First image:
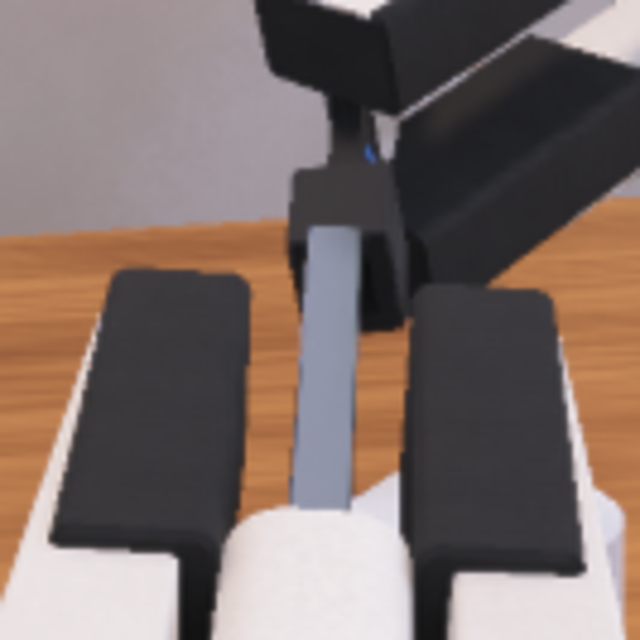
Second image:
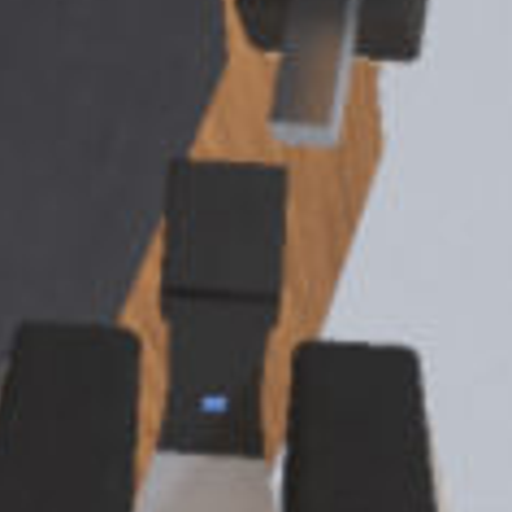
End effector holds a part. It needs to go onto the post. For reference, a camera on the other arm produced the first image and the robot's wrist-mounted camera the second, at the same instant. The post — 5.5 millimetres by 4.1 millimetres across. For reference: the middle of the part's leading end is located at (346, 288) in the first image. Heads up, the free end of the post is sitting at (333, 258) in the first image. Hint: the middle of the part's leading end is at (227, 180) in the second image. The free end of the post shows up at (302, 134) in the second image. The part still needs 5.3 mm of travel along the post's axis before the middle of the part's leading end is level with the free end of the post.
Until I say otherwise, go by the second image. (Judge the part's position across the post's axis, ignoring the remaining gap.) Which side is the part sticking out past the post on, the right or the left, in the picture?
left

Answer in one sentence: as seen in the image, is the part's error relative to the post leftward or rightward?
Its error is leftward.

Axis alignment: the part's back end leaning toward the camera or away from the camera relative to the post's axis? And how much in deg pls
toward, 2 degrees

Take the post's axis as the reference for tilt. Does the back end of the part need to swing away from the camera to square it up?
Yes

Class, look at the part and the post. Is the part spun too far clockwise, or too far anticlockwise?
clockwise

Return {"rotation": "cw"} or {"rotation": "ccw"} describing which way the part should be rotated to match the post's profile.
{"rotation": "ccw"}

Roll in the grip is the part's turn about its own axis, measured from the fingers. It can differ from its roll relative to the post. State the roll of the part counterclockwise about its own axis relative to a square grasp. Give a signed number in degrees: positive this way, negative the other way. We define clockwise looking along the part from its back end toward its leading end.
0

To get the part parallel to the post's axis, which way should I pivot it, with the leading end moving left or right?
right

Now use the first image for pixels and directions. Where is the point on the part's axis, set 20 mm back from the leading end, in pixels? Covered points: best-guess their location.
(352, 161)

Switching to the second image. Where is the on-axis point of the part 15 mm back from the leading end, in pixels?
(217, 349)

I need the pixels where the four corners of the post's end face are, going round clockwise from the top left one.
(267, 121), (330, 127), (337, 148), (274, 142)

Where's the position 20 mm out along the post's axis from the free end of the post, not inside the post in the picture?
(262, 356)

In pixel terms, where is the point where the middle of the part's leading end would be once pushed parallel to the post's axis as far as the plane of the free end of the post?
(238, 123)

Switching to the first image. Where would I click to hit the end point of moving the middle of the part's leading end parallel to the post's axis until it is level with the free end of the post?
(344, 319)
